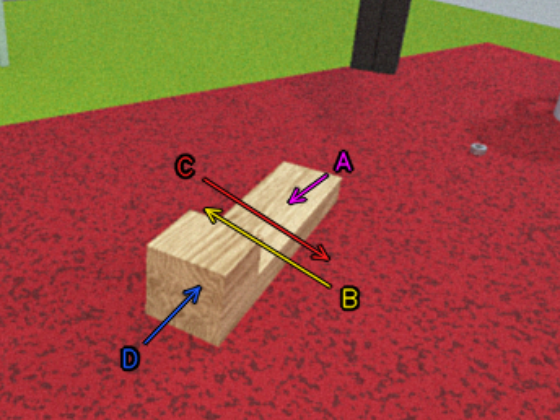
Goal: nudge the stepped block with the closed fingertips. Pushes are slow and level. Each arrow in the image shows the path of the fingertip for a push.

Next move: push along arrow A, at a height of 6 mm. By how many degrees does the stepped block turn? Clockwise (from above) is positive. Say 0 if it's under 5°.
0
